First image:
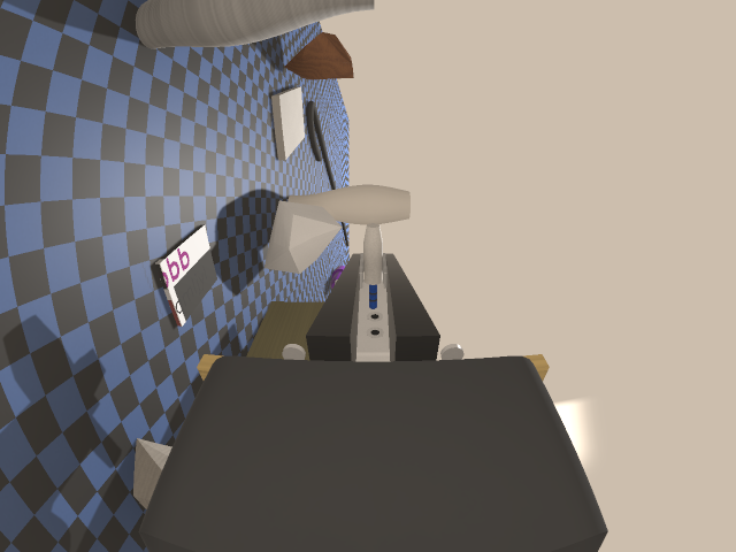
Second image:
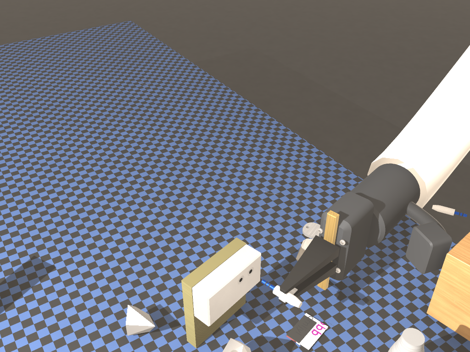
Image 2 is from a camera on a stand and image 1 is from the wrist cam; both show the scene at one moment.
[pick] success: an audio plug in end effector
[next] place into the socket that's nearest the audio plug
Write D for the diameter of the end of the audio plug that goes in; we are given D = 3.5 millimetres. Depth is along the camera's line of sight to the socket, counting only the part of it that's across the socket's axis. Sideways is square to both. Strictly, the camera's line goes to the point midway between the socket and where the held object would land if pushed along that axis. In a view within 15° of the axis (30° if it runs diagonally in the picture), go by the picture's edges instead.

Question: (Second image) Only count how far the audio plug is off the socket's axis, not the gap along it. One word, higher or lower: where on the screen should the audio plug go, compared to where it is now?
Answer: higher
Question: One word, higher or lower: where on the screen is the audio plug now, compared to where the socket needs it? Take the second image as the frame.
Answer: lower
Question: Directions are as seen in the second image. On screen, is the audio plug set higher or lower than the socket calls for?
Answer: lower
